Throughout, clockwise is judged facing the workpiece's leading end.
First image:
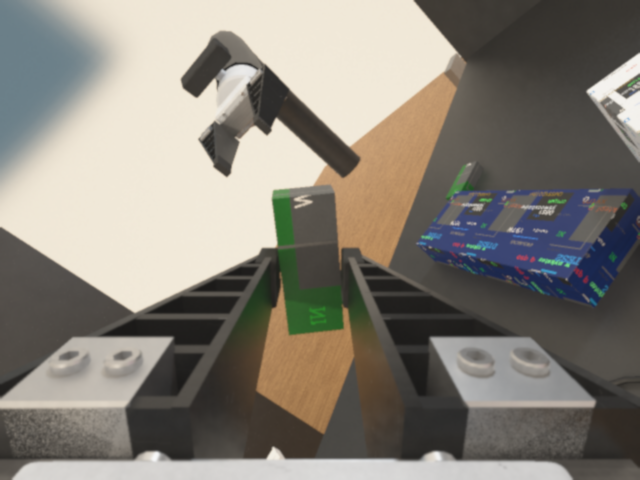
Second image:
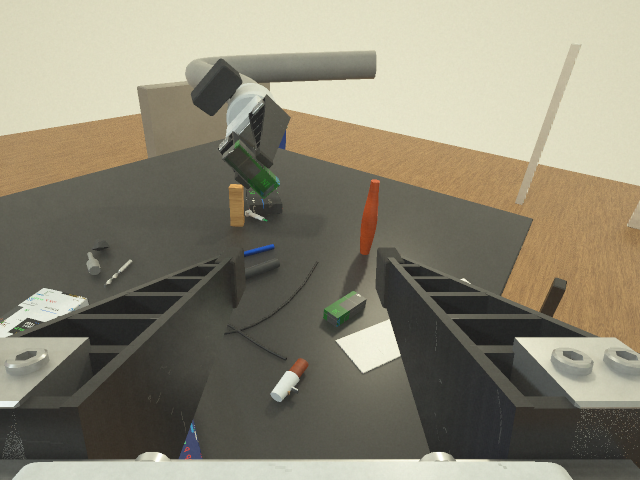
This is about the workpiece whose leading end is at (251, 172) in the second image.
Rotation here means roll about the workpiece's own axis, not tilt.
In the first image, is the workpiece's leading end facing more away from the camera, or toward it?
away
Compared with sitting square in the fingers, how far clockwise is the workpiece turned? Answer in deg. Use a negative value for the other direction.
5
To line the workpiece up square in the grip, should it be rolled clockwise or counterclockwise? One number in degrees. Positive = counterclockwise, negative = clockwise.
5
